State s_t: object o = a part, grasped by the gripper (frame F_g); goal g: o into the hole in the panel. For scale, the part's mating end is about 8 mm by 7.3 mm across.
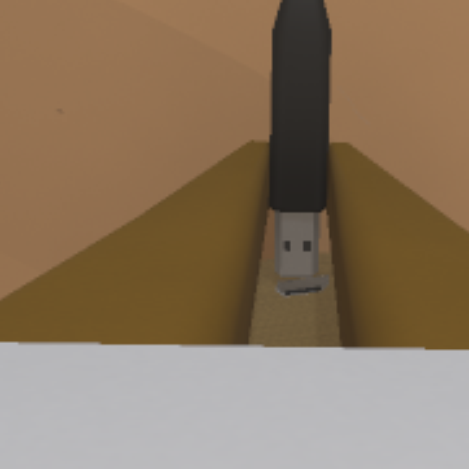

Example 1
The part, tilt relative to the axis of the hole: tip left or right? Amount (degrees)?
9 degrees left
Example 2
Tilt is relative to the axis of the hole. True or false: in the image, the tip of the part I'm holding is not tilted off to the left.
False
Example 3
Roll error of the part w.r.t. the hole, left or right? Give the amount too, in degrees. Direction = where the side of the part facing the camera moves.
Can't tell exactly from this view: somewhere between 17 degrees left and 10 degrees right. I'd look again from closer, or from another side.
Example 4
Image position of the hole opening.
(302, 286)
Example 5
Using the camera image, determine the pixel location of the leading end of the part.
(296, 271)
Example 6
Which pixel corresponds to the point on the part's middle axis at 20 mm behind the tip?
(298, 162)
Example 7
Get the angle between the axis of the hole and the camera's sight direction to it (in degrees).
72
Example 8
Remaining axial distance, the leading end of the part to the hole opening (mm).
2 mm
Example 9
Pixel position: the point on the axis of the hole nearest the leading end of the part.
(301, 274)
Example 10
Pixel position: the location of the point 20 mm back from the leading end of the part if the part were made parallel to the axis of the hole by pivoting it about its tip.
(281, 162)
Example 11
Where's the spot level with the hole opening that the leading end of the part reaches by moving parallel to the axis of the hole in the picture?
(297, 282)
